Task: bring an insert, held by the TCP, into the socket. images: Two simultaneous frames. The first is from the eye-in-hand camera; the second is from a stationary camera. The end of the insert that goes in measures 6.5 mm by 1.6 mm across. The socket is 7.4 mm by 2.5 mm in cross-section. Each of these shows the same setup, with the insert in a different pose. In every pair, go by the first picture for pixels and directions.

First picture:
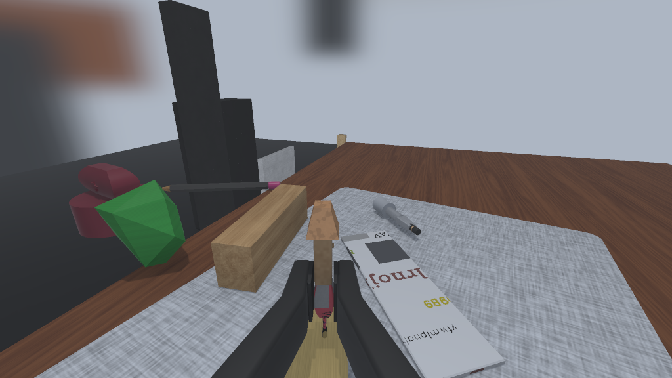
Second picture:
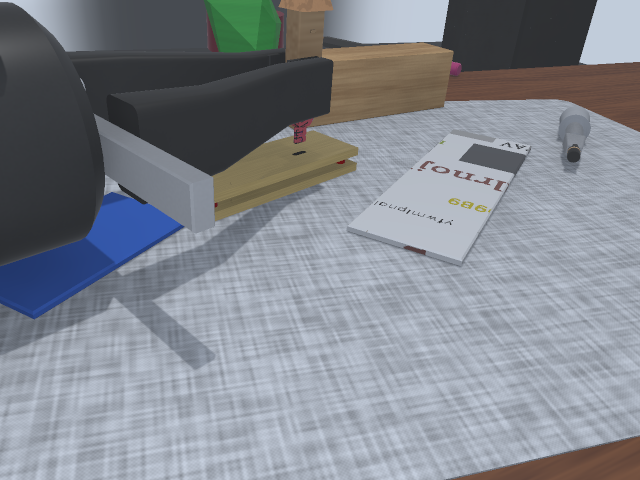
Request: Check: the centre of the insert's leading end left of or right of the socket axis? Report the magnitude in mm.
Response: 0.0 mm
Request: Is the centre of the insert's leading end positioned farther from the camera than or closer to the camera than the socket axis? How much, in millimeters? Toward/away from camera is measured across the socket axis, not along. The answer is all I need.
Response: 0.0 mm
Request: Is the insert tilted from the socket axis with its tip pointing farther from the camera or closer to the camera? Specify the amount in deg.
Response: 0.0 deg
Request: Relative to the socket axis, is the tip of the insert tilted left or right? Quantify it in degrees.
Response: 0.0 deg
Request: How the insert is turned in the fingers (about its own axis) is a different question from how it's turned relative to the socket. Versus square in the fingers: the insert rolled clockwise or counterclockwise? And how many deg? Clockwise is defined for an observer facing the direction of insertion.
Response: 0.0 deg
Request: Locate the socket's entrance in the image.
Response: (324, 331)

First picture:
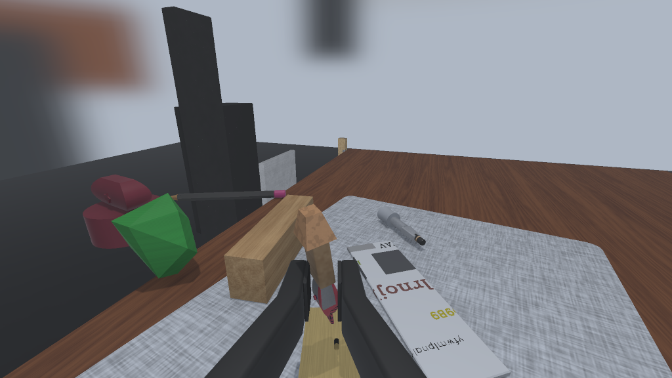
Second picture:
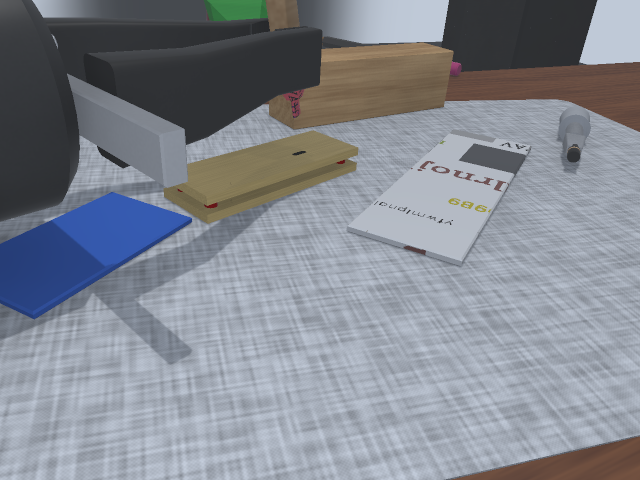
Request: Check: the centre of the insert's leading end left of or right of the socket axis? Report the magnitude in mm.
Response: Left, 3.1 mm
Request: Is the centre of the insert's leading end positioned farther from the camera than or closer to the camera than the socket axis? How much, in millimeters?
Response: Farther, 0.7 mm
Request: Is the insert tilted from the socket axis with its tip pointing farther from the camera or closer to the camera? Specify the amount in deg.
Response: Farther, 7.3 deg
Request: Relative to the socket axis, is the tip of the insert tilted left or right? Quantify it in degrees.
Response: Right, 6.9 deg
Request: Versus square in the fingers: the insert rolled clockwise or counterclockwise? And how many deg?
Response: Counterclockwise, 27.4 deg
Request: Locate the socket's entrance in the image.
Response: (336, 344)

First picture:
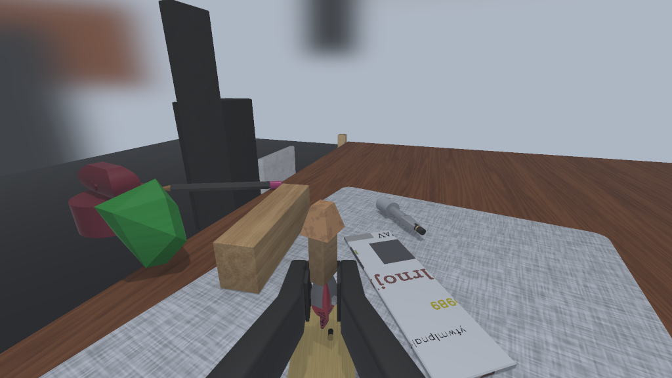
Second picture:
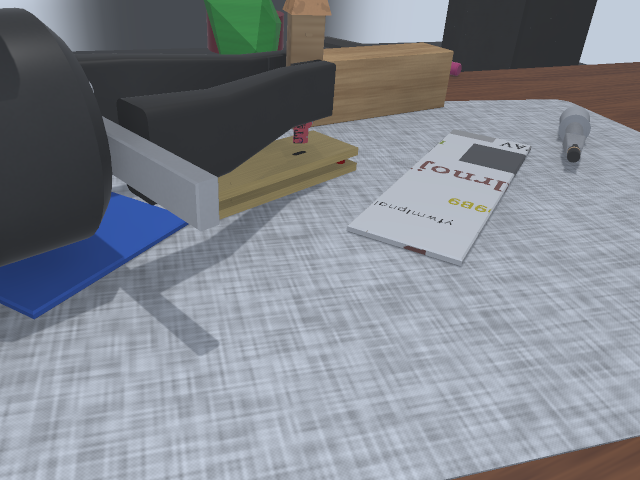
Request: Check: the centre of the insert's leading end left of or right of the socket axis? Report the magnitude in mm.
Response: Left, 2.8 mm
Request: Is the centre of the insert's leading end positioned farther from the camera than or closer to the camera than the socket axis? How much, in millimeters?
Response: Farther, 3.4 mm
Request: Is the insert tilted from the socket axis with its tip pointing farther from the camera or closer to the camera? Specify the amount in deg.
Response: 0.0 deg
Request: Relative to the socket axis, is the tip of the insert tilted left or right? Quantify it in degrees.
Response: 0.0 deg
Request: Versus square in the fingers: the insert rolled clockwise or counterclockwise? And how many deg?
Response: Clockwise, 27.9 deg
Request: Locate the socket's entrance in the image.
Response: (330, 334)

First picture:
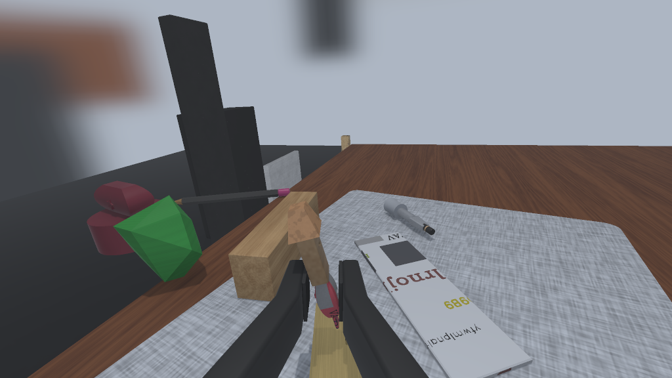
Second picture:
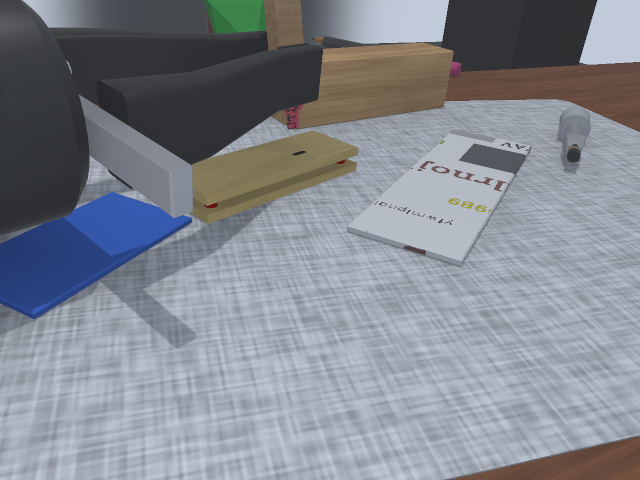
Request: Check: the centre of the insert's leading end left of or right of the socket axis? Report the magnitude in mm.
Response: Left, 4.5 mm
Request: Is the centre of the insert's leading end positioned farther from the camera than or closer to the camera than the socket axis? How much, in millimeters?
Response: Farther, 0.6 mm
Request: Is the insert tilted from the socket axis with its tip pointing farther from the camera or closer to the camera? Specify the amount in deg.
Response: Closer, 1.4 deg
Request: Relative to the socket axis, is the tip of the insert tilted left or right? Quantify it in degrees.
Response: Right, 11.9 deg
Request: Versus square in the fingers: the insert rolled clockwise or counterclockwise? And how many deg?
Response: Clockwise, 0.2 deg
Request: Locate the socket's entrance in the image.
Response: (347, 338)

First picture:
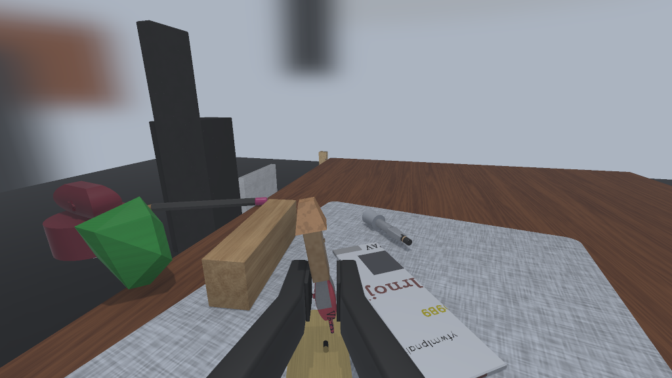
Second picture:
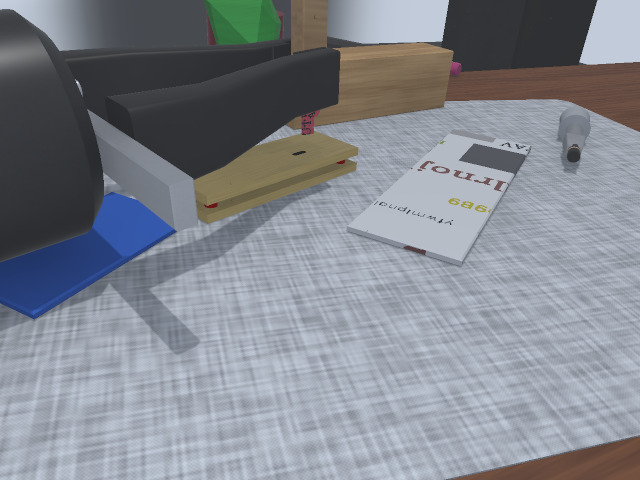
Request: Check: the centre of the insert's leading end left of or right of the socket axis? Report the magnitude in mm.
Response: Right, 3.2 mm
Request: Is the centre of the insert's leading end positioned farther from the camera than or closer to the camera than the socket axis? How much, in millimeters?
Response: Farther, 1.2 mm
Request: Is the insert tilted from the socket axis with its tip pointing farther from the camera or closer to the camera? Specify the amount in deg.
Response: Closer, 6.0 deg
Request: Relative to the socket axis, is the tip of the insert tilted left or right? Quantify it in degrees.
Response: Right, 9.6 deg
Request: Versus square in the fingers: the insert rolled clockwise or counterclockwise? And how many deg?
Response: Counterclockwise, 2.6 deg
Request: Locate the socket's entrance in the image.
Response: (325, 346)

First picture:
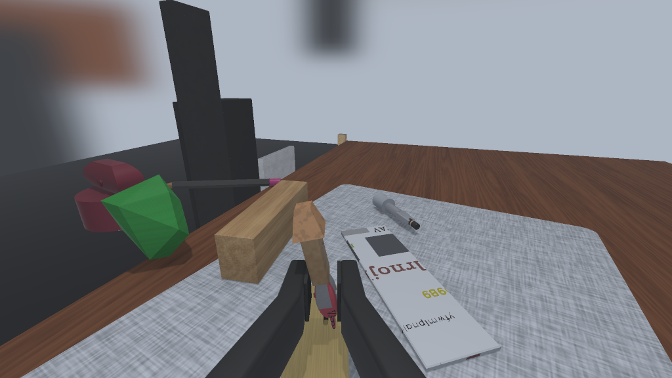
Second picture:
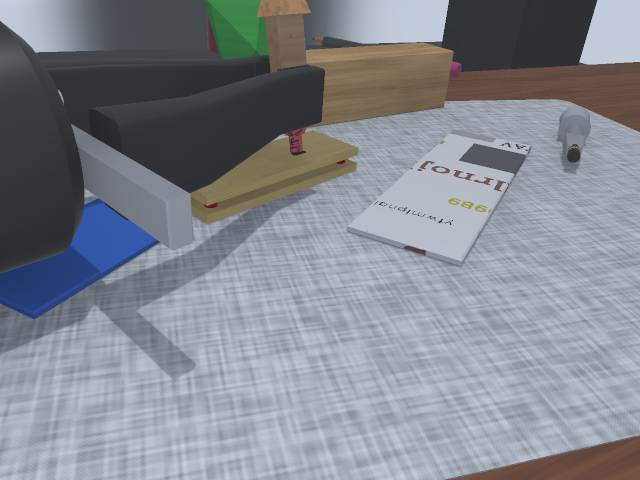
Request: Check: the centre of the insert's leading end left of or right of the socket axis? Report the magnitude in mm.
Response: Right, 4.1 mm
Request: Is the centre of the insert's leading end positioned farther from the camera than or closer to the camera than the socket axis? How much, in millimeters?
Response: Closer, 5.8 mm
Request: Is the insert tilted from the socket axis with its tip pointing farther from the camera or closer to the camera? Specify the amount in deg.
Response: Closer, 0.7 deg
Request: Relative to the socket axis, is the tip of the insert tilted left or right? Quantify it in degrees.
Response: Right, 11.5 deg
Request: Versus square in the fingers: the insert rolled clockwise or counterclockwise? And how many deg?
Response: 0.0 deg
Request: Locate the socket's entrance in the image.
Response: (325, 319)
